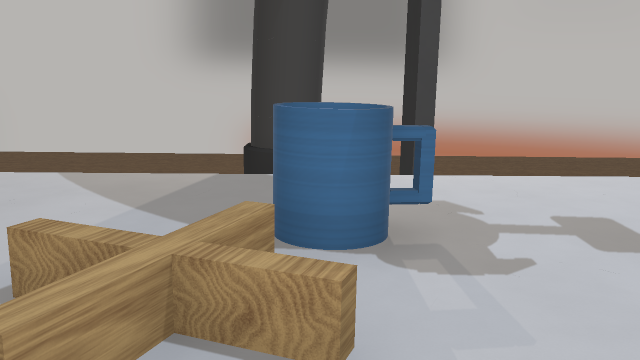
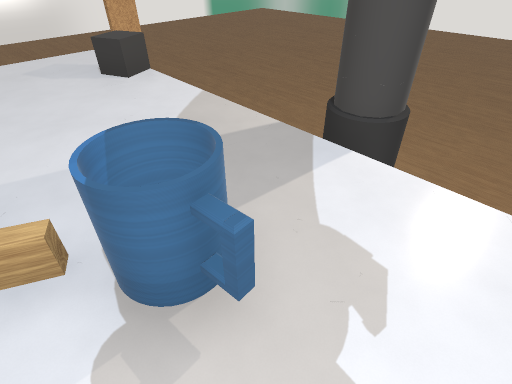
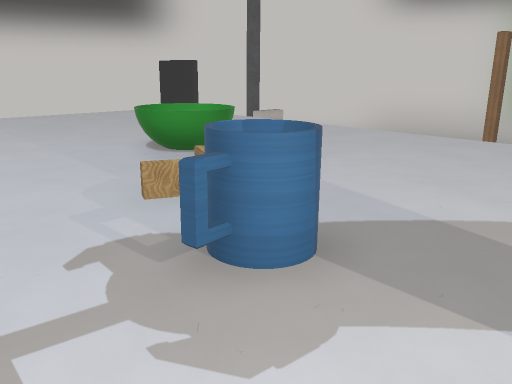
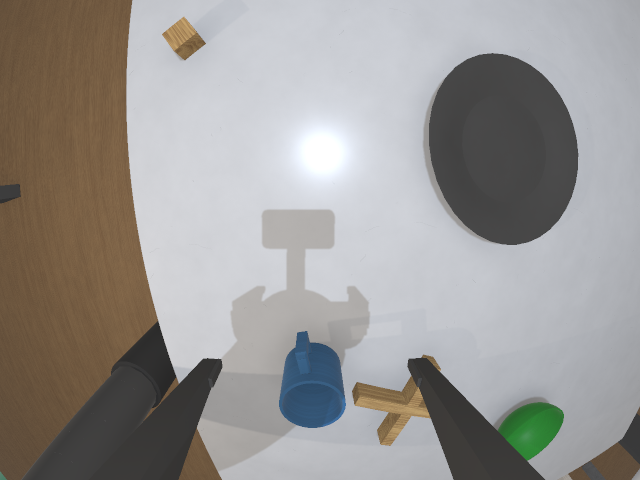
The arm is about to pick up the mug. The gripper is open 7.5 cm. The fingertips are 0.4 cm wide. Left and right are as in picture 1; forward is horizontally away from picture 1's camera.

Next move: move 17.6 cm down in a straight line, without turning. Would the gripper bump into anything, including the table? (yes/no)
no
